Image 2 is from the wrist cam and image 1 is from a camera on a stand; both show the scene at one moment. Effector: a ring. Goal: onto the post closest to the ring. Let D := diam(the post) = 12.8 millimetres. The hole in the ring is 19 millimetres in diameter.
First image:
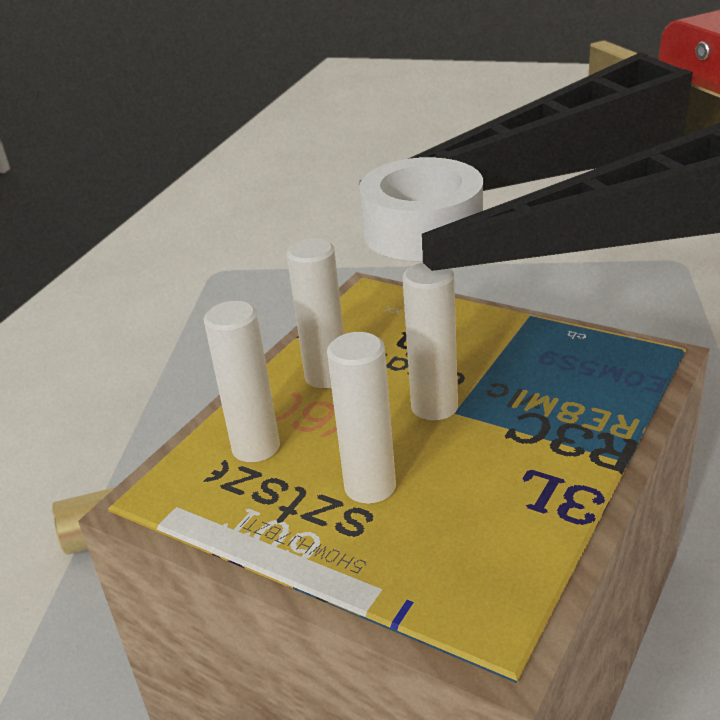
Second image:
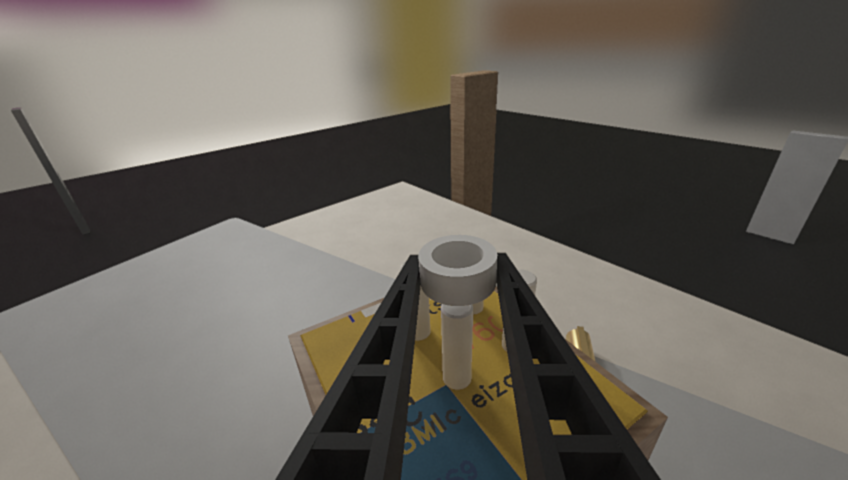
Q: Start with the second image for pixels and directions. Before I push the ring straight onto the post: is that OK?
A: Yes. It's lined up and straight, so push it straight on.

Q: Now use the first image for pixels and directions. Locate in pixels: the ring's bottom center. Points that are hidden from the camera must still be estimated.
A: (422, 232)

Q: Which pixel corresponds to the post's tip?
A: (428, 272)

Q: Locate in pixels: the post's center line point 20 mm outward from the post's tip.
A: (424, 198)

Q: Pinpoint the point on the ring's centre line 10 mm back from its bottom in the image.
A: (421, 194)

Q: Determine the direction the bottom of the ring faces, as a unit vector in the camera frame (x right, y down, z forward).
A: [0.08, 0.81, 0.58]

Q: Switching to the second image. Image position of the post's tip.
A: (457, 306)

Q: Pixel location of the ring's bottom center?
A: (458, 282)

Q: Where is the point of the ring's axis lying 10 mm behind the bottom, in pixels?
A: (457, 260)

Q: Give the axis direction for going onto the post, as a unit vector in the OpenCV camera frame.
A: [0.03, 0.87, 0.49]

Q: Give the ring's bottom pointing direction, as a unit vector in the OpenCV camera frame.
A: [0.06, 0.87, 0.49]

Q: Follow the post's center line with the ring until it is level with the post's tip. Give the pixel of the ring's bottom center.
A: (458, 304)

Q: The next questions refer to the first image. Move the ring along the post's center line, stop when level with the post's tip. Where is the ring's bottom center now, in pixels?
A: (424, 272)
